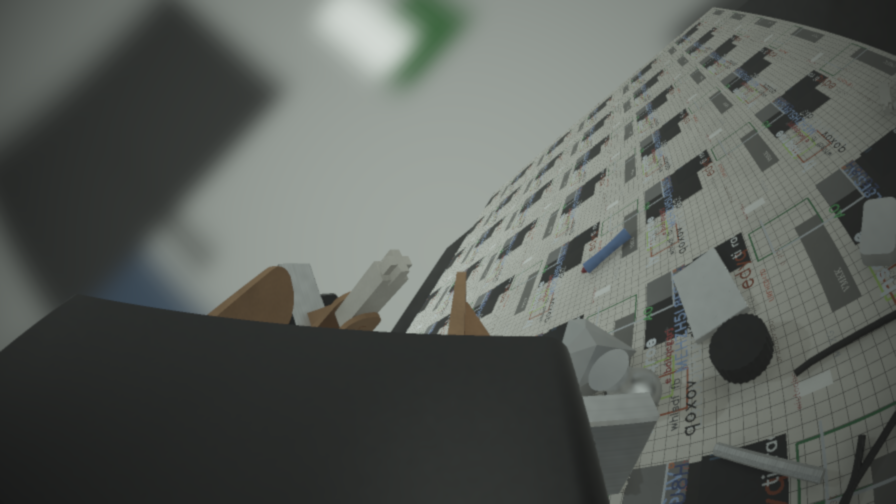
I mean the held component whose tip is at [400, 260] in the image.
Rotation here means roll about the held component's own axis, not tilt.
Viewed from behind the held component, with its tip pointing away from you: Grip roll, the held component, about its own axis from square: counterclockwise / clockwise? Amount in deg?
0.8 deg counterclockwise
